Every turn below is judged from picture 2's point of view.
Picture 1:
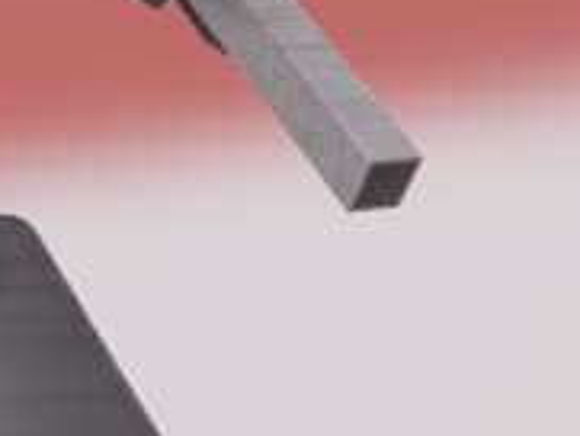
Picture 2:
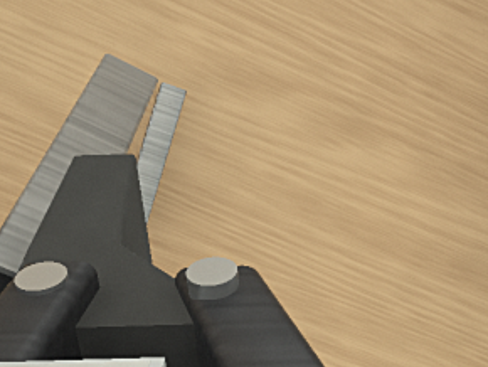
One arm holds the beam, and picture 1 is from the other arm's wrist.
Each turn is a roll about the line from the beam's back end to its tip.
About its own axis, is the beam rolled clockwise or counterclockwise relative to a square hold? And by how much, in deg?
Clockwise, 30.4°
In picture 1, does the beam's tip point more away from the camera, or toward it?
Toward
